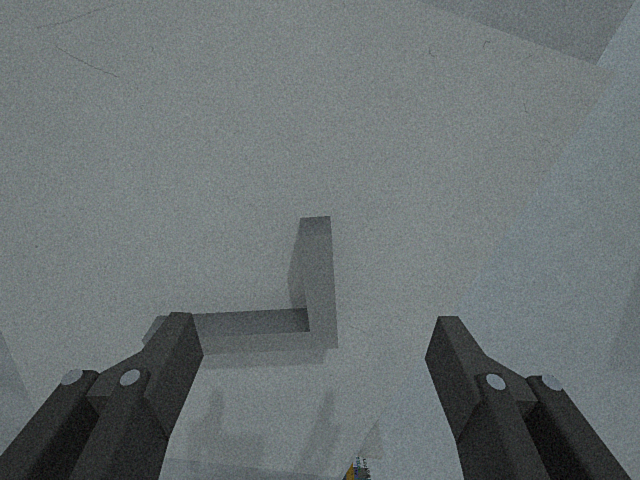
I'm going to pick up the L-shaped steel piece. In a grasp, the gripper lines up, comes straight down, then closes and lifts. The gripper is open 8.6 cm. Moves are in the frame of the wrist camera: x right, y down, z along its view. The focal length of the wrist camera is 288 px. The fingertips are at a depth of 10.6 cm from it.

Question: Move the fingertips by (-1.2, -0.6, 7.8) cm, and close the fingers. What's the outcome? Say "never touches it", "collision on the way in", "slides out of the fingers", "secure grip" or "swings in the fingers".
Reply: secure grip

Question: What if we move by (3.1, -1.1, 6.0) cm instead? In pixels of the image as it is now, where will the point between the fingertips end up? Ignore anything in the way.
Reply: (369, 283)

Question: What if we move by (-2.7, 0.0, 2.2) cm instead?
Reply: (254, 320)

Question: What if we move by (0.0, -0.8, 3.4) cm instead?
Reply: (315, 297)

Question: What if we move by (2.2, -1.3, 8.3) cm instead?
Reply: (350, 274)

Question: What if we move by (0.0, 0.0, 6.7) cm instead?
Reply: (316, 299)

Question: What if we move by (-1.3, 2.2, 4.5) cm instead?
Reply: (291, 350)

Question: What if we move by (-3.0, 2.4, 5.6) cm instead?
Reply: (263, 346)
